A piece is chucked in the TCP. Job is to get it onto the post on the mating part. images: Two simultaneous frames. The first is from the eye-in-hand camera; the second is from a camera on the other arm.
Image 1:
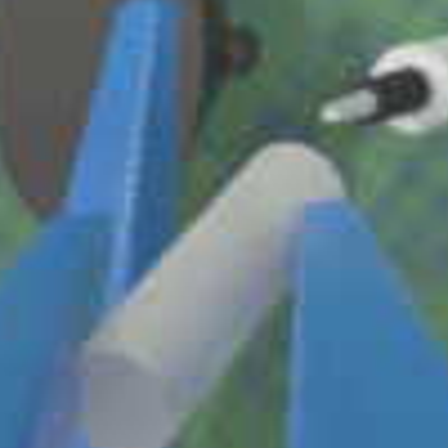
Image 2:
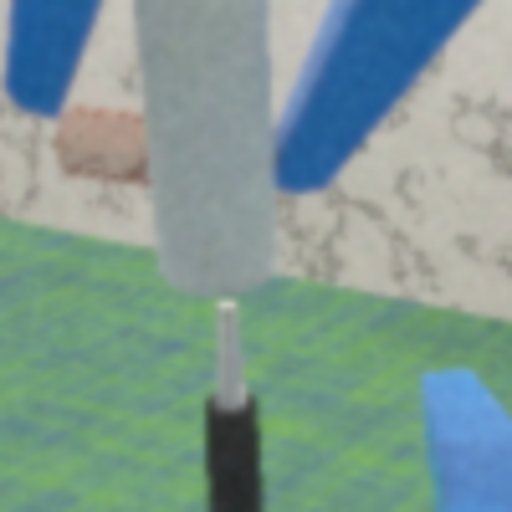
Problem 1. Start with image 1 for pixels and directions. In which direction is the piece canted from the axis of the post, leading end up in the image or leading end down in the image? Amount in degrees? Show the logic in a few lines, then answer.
Leading end at (297, 188)
30 mm back along its center line: (168, 342)
If it were straight, that would be at (168, 238)
The difference has a component of 99.6 px down in the image
At about 10.86 px/mm, that's 99.6 / 10.86 = 9.2 mm
Its tail end leans asin(9.2 / 30) = 18° that way, so its leading end points up in the image
=> 18° up
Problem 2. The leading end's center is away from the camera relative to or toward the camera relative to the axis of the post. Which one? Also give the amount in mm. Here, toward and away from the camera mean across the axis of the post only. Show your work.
Image 1: leading end at (297, 188), post at (330, 113)
Image 2: leading end at (218, 260), post at (227, 304)
Let g be the gap along the axis, d the offset away from image 1's camera, and s the offset downward in image 1
s ≈ 6.6 mm
In image 1 it looks 5.7 mm out along the axis: 0.39 g + 0.92 d - 0.04 s = 5.7
In image 2 it looks 4.2 mm out along the axis: 0.93 g - 0.13 d - 0.33 s = 4.2
Solving: g = 7.3 mm, d = 3.4 mm
=> 3.4 mm away
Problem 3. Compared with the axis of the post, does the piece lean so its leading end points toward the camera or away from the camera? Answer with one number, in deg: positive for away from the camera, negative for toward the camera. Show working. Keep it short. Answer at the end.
Leading end at (297, 188)
30 mm back along its center line: (168, 342)
If it were straight, that would be at (168, 238)
The difference has a component of 41.6 px away from the camera
At about 9.55 px/mm, that's 41.6 / 9.55 = 4.4 mm
Its tail end leans asin(4.4 / 30) = 8° that way, so its leading end points toward the camera
=> -8
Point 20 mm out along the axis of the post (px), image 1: (255, 136)
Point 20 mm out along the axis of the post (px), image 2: (219, 112)
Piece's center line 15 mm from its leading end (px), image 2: (209, 131)
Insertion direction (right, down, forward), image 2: [0.01, 0.96, 0.28]
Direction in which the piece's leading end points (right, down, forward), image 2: [-0.01, 0.81, 0.58]
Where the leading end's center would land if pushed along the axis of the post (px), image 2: (221, 332)
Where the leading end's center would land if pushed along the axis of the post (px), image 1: (323, 178)
